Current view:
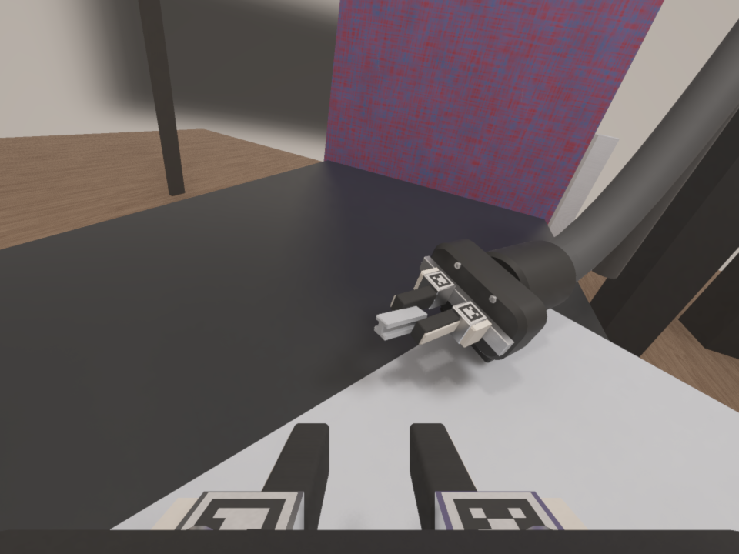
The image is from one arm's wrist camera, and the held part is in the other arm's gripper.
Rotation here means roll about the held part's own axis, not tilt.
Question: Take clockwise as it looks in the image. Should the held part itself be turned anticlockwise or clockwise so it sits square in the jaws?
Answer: Clockwise
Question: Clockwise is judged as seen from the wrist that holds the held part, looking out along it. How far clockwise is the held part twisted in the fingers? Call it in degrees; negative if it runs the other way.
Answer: 17
